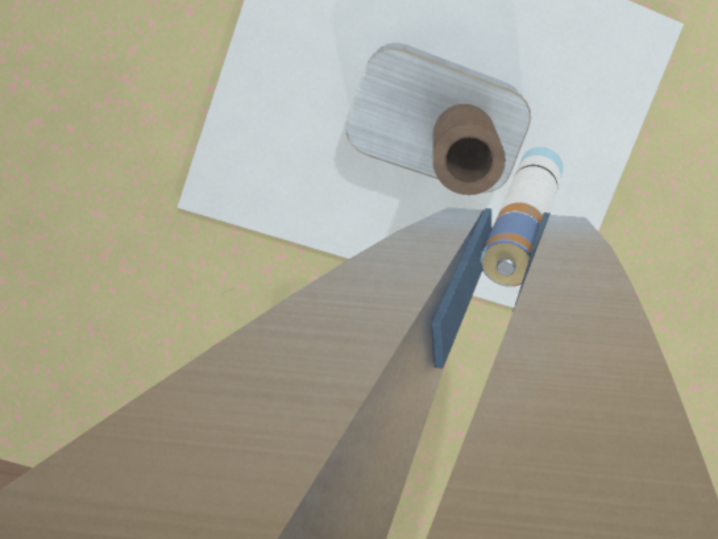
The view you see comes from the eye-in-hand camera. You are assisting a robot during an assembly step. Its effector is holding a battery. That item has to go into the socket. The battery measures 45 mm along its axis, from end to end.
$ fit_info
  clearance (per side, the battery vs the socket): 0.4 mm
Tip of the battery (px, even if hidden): (542, 165)
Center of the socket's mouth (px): (469, 160)
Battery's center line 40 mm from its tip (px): (510, 253)
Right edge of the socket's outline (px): (492, 159)
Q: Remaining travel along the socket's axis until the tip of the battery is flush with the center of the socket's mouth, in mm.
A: Can't tell exactly from nearly end-on: roughly 0 to 13 mm. A look from the side would help.
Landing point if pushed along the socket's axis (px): (539, 161)
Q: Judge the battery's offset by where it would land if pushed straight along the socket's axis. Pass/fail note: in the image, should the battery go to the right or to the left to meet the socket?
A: To the left
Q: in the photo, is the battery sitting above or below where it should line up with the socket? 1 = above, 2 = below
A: 2
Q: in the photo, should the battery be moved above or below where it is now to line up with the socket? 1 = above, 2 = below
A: 1
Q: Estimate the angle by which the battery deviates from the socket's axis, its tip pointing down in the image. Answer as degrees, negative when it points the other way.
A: -12
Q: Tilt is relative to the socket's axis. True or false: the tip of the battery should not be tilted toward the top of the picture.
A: True
